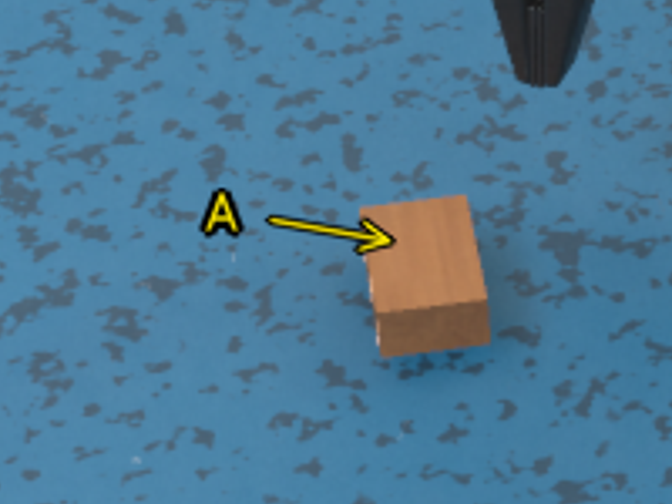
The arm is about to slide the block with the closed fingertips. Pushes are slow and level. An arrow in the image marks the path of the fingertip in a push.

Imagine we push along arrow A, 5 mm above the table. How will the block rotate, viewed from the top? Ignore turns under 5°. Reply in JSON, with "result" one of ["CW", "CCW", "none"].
{"result": "CW"}

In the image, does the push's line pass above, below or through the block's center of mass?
Above it

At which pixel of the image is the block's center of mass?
(424, 275)
